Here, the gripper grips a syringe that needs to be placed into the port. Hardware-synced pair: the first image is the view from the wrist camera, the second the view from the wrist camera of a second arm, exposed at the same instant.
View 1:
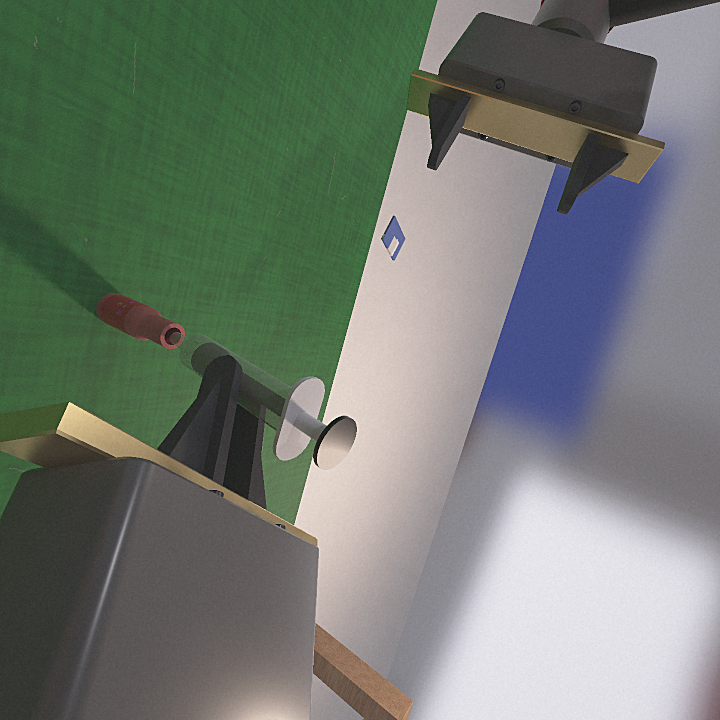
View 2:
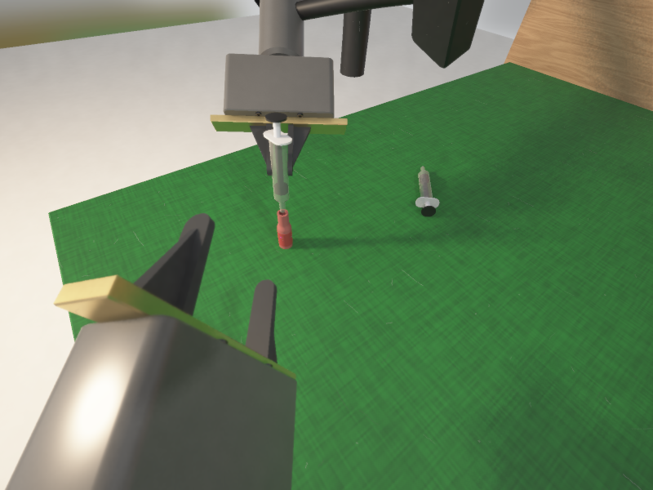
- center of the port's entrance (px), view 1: (173, 336)
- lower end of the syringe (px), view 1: (175, 337)
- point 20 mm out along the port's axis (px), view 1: (205, 351)
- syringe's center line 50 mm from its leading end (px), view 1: (255, 389)
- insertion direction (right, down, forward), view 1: [-0.82, -0.30, 0.49]
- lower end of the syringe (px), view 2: (282, 211)
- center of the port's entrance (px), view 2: (282, 212)
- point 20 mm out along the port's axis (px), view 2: (280, 196)
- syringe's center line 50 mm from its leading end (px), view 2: (279, 162)
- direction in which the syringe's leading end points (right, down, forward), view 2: [-0.04, 0.72, 0.69]
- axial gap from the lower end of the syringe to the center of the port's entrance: 1.8 mm
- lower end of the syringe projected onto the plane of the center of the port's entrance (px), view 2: (282, 212)
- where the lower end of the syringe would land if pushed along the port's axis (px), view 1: (172, 336)
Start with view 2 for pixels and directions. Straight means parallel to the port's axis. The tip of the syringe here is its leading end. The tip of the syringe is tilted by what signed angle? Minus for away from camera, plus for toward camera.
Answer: +6°
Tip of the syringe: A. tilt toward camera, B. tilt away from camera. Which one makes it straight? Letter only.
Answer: B
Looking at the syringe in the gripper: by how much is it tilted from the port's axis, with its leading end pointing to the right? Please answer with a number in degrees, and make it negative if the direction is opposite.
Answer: -2
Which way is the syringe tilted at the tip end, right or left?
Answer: Left
